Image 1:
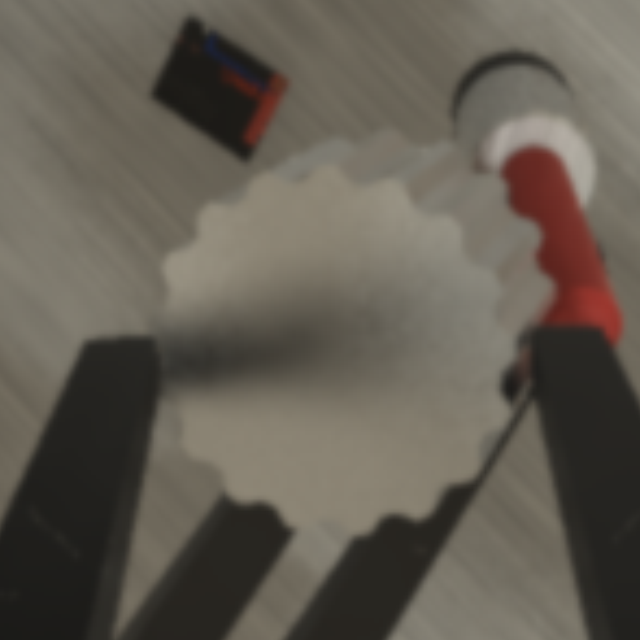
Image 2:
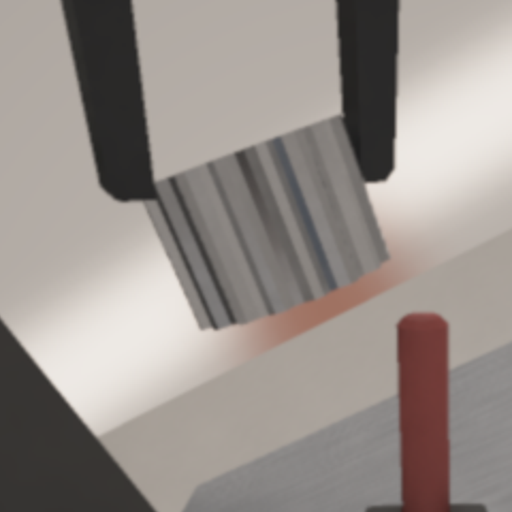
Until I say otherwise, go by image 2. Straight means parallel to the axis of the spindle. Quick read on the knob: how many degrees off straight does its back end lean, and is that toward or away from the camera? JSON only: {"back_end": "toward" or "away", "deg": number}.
{"back_end": "away", "deg": 2}

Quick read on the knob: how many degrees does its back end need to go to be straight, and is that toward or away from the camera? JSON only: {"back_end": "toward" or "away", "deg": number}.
{"back_end": "toward", "deg": 2}

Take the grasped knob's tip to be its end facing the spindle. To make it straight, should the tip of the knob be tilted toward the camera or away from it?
The tip should be tilted 2° away from the camera.

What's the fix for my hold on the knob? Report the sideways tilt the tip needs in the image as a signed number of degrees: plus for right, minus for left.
-18°

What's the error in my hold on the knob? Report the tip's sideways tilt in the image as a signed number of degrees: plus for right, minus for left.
18°

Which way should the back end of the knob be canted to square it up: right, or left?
It should be canted right.

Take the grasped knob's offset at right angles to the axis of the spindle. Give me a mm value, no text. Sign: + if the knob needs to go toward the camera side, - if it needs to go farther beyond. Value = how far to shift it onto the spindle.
-2.9

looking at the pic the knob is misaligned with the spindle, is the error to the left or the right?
to the left

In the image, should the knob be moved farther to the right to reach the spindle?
Yes

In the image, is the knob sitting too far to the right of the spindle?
No
